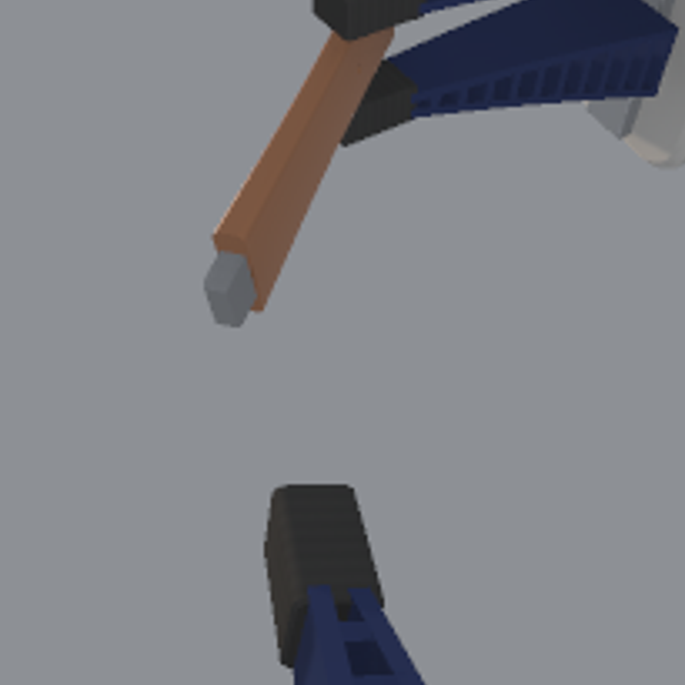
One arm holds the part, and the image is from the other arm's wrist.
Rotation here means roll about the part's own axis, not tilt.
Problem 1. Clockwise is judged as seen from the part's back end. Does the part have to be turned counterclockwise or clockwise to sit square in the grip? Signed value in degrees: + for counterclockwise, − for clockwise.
+8.6
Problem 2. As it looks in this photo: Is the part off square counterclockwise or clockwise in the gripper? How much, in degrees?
Counterclockwise, 8.6°
